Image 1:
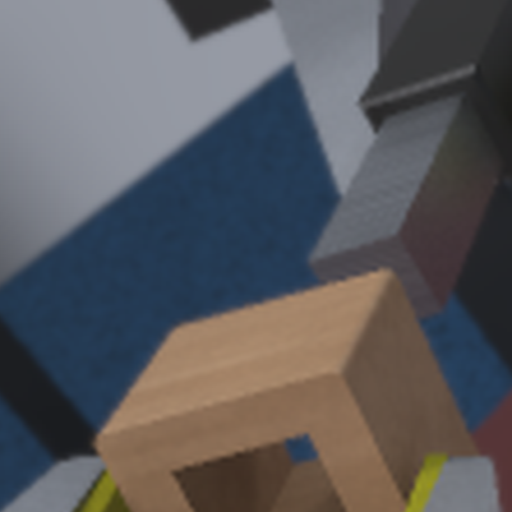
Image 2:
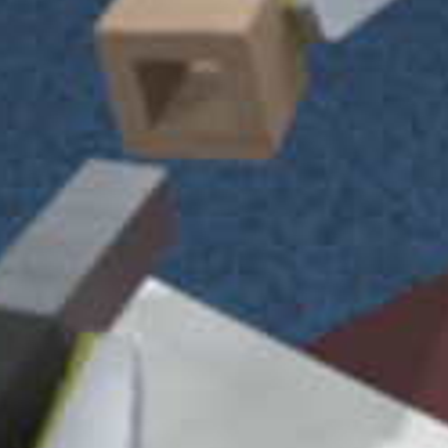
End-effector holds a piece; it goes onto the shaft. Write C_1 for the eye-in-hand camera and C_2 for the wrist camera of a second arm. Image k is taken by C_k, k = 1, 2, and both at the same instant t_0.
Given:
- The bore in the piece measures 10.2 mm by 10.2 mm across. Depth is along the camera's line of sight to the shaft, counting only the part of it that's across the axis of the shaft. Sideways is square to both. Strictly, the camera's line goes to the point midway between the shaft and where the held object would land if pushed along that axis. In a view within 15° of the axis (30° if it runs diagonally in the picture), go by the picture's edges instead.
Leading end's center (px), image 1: [329, 395]
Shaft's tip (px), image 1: [375, 286]
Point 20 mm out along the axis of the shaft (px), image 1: [304, 436]
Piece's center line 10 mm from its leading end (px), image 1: [290, 469]
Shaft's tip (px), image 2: [133, 198]
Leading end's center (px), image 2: [183, 96]
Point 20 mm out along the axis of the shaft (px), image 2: [211, 101]
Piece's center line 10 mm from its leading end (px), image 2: [212, 48]
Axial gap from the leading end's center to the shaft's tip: 17.8 mm
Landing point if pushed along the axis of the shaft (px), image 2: [111, 183]
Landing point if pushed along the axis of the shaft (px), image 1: [390, 265]
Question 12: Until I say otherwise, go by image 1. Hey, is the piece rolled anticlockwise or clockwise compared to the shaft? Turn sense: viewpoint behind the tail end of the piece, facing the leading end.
Clockwise
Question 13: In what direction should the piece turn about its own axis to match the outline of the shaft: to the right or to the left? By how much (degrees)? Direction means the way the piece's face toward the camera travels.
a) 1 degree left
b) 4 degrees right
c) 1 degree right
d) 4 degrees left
d
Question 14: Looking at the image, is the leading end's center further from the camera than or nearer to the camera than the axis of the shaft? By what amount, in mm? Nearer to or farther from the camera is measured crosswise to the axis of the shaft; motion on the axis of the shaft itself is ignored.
Nearer, 2.8 mm
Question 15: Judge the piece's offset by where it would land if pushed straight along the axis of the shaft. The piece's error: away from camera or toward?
Toward the camera.
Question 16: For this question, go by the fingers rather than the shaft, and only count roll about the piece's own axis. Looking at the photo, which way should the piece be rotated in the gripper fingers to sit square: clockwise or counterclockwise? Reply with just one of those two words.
clockwise
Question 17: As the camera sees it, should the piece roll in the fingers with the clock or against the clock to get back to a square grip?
with the clock
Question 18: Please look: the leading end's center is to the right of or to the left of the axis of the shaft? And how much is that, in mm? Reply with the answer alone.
Right, 0.3 mm
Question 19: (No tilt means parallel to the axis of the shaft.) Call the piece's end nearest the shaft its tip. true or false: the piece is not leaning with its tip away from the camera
false
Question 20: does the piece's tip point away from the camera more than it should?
yes
